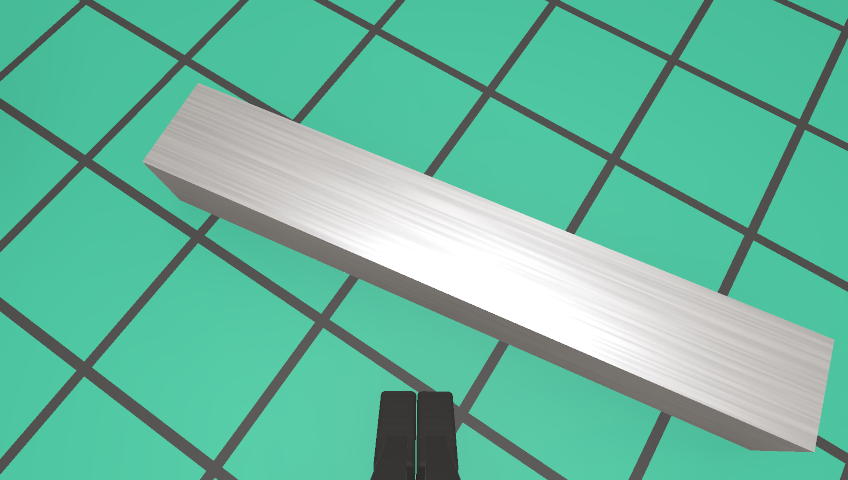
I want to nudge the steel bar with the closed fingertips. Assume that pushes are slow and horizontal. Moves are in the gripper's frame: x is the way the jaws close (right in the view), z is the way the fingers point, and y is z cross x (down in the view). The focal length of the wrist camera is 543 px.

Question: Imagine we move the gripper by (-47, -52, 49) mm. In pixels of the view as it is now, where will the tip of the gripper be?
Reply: (236, 124)

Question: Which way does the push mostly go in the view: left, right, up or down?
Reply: up

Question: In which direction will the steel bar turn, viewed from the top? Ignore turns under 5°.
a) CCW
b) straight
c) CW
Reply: c
